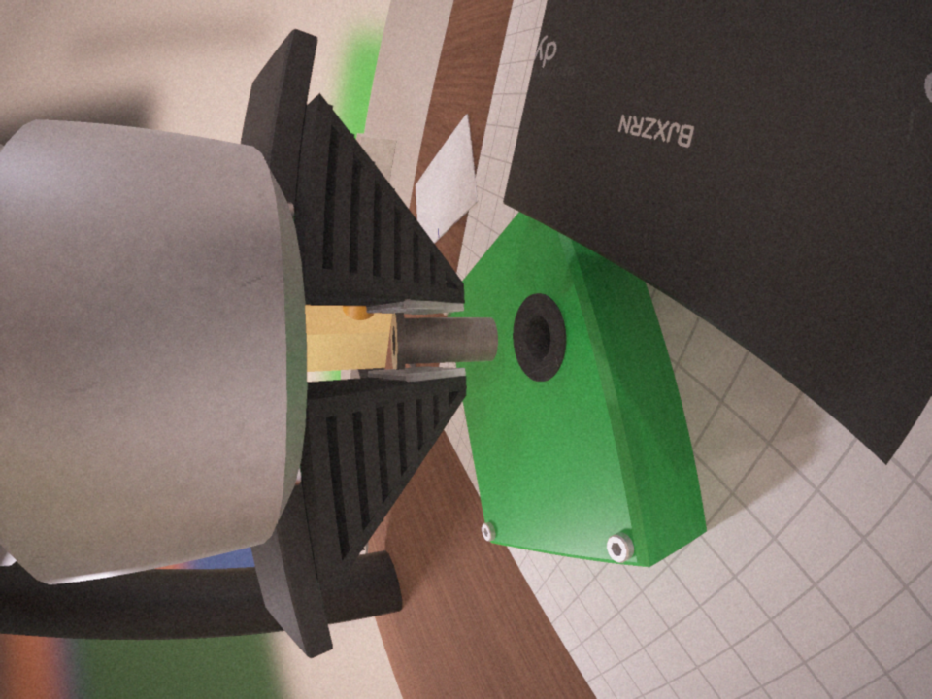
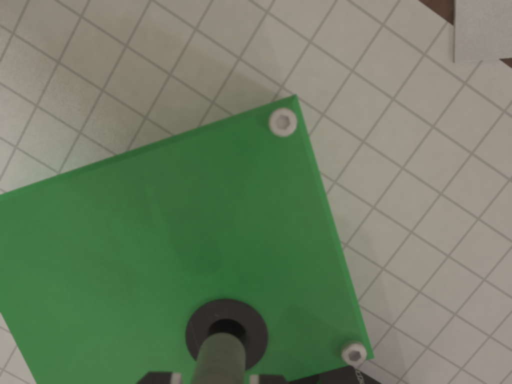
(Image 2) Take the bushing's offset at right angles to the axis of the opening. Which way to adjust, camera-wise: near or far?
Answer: Far.
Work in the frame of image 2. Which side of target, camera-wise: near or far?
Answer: Near.
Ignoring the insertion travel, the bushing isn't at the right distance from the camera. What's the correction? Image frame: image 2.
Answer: Move it farther from the camera.
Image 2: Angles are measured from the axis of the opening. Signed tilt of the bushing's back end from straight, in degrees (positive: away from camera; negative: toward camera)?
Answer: -9°
